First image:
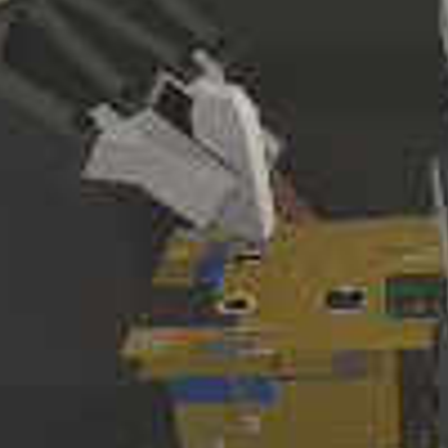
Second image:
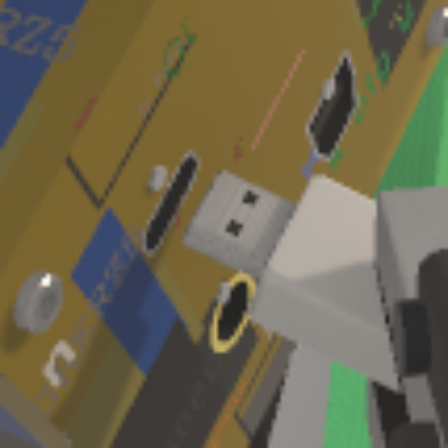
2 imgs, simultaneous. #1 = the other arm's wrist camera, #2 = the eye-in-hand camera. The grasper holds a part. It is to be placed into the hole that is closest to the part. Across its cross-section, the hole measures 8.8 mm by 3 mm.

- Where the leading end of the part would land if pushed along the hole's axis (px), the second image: [174, 196]
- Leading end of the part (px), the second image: [200, 205]
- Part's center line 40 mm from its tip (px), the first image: [222, 111]
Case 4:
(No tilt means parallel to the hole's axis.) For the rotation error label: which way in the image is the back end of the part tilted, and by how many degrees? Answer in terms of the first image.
Left, 3°
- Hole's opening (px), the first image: [248, 258]
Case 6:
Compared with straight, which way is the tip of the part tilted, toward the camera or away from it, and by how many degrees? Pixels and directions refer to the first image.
Away from the camera, 20°
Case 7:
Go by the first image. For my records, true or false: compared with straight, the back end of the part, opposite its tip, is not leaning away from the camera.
True
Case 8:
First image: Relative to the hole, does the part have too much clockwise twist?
Yes.
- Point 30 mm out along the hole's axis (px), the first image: [233, 134]
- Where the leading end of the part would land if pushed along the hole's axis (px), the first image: [251, 257]
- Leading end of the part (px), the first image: [249, 248]
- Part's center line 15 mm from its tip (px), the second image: [370, 287]
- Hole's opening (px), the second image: [170, 202]
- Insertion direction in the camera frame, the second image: [-0.82, -0.34, 0.47]
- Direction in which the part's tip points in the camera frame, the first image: [0.15, 0.76, 0.63]
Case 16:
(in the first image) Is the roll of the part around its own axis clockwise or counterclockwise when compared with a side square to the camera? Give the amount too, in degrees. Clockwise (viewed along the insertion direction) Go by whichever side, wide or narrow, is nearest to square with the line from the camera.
Hard to tell from this view: somewhere between 66 deg clockwise and 9 deg clockwise. A closer look or another angle would help.
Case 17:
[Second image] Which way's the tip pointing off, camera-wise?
Toward the camera.
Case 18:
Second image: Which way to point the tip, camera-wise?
Away from the camera.
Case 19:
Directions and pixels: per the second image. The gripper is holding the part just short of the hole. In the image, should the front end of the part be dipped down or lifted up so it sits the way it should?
down
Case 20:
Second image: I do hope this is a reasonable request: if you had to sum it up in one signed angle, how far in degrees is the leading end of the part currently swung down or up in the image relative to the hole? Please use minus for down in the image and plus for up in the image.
+7°
